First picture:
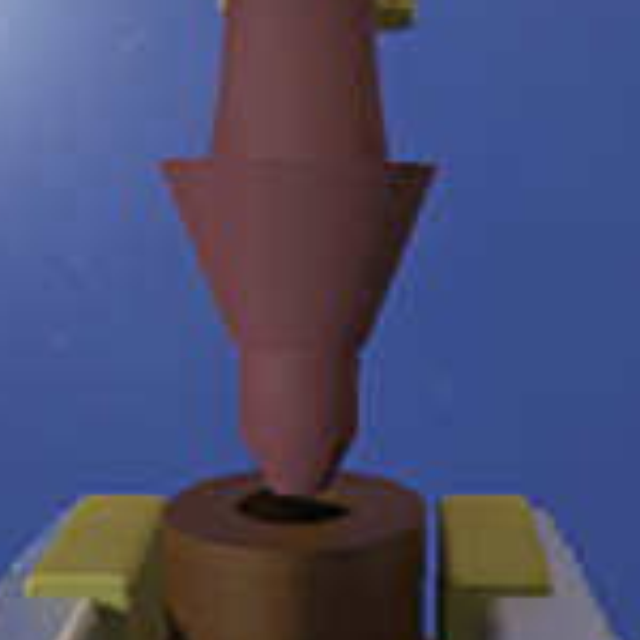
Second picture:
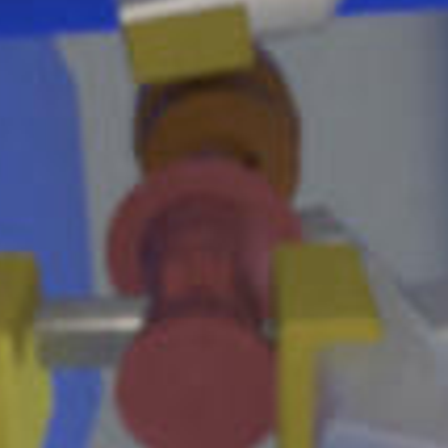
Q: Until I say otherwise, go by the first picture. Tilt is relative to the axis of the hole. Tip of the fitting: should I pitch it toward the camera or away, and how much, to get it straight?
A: Away, 2°

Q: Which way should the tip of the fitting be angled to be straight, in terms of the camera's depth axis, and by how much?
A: Away from the camera, 2°

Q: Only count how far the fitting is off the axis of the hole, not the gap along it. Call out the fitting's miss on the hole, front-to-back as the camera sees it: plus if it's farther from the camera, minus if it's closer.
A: +2 mm

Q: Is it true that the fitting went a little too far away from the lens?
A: Yes

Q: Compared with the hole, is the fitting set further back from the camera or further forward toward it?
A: Further back
